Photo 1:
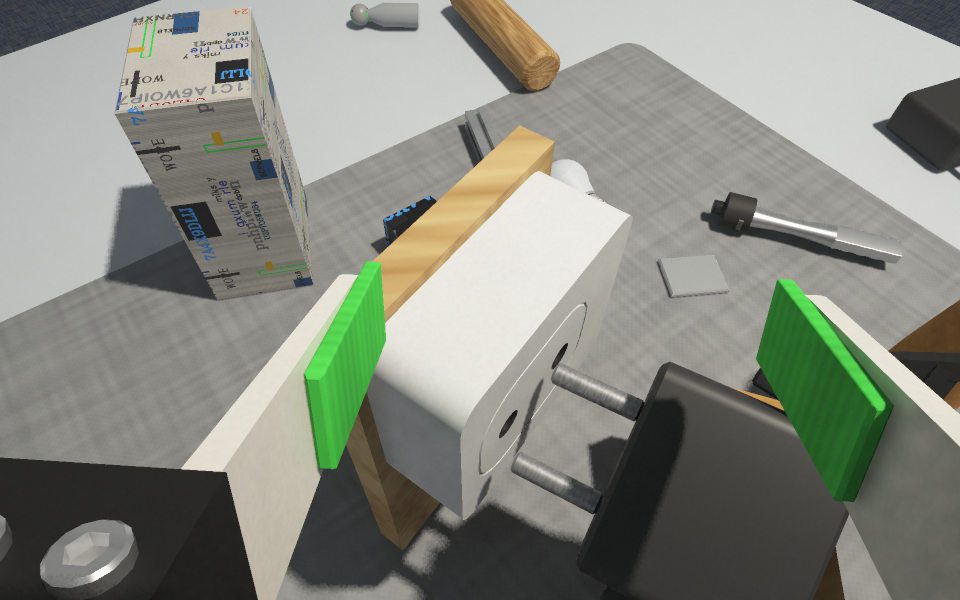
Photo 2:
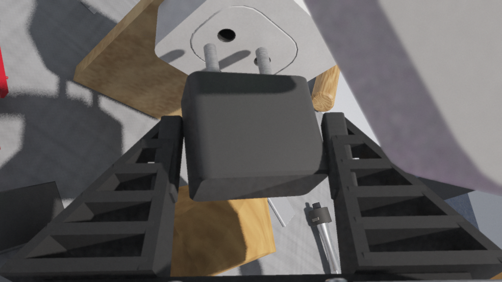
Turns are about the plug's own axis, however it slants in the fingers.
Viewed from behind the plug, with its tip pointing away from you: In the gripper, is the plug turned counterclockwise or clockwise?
clockwise
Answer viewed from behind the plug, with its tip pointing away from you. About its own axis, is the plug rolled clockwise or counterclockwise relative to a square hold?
clockwise
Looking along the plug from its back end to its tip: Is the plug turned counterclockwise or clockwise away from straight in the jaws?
clockwise
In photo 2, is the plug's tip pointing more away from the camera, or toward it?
away
